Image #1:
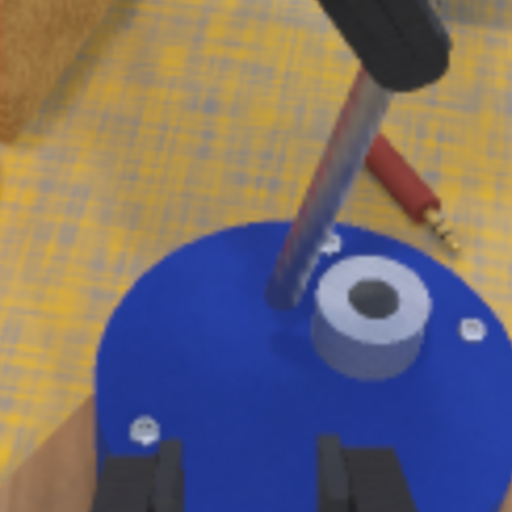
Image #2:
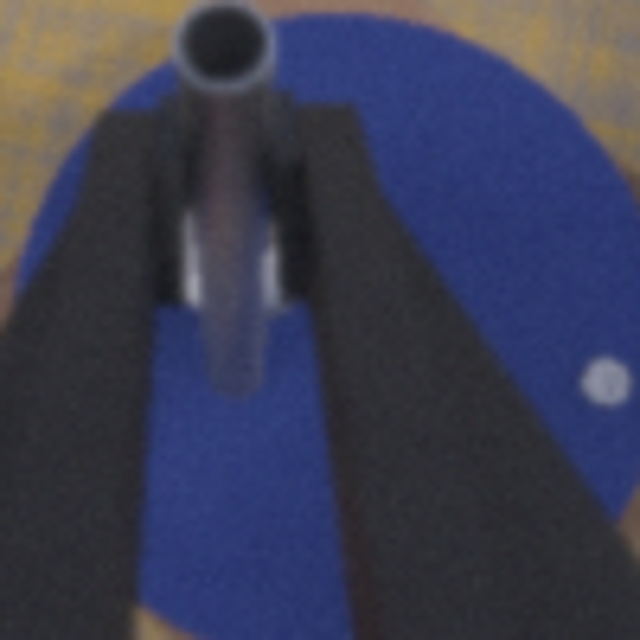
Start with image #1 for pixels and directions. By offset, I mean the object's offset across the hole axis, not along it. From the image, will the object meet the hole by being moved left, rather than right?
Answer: No
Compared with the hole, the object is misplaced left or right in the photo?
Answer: Left
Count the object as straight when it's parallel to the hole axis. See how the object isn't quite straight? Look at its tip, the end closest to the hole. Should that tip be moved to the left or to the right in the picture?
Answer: Right
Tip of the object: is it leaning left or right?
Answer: Left.
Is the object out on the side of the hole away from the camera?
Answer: No
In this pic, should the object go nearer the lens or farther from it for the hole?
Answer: Farther
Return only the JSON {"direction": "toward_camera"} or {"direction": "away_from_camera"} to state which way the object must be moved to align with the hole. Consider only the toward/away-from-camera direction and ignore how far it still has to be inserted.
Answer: {"direction": "away_from_camera"}
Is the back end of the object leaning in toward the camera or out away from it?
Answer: toward
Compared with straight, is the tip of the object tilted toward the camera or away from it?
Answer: The tip is tilted 4° away from the camera.
